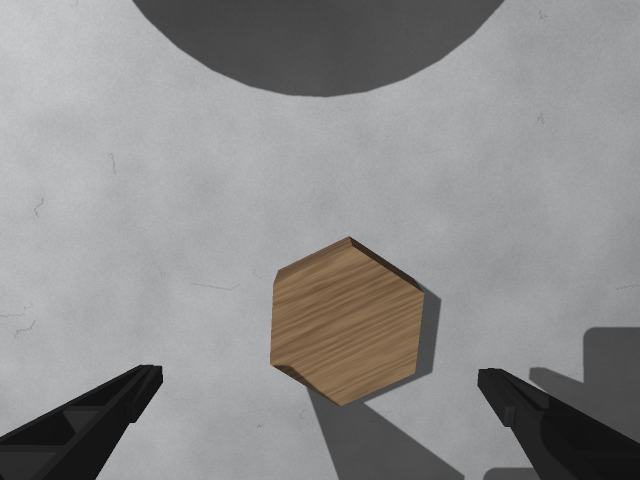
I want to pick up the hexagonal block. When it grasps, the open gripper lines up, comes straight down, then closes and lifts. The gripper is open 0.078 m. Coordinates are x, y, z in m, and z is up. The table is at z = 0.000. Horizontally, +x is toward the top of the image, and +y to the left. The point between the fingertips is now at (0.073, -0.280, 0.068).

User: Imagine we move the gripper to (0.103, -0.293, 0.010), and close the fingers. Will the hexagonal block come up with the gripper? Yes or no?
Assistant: No

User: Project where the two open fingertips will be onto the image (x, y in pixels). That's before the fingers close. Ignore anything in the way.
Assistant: (249, 216) and (463, 218)

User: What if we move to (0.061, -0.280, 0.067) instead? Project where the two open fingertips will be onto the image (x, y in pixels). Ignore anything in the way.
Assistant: (168, 414) and (472, 418)
